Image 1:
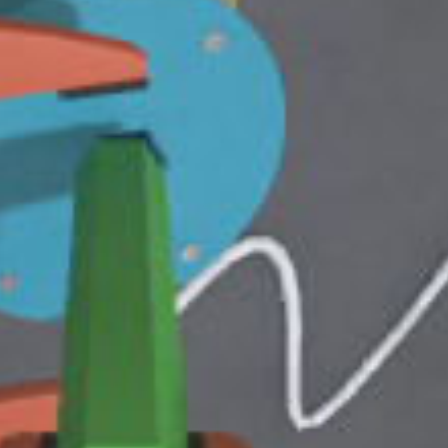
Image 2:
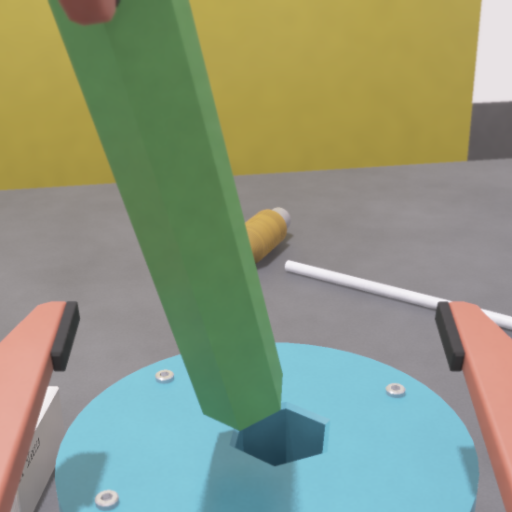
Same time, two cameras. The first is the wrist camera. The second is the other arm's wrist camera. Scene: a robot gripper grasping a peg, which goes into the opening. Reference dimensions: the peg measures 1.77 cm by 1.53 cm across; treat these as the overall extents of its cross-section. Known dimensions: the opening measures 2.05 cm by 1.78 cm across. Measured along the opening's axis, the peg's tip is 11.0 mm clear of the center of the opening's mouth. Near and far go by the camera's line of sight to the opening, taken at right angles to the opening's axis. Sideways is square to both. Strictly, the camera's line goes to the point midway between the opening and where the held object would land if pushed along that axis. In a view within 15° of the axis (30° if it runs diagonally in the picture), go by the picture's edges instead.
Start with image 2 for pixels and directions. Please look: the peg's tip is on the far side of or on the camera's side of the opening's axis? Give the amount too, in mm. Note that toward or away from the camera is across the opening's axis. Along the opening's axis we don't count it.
3.6 mm to the camera's side

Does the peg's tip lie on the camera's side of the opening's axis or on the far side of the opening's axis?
camera's side

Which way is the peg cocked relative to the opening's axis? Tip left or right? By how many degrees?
10° right

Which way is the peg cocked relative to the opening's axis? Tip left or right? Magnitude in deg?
10° right

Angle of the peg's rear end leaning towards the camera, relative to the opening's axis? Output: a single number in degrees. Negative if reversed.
19

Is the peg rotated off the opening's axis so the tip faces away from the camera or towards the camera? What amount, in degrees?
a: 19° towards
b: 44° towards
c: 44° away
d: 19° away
d
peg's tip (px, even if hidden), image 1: x=120, y=174
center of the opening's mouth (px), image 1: x=122, y=171
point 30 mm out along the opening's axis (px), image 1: x=174, y=251
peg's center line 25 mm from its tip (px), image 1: x=120, y=231
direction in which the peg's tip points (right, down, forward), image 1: [0.00, -0.58, 0.82]
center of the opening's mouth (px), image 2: x=280, y=432
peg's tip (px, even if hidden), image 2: x=244, y=396
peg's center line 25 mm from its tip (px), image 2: x=216, y=308
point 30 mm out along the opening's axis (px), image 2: x=280, y=301
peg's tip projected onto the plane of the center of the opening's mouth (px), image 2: x=245, y=443
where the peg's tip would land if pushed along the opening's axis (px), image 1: x=102, y=147

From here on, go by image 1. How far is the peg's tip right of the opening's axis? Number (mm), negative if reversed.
-0.5
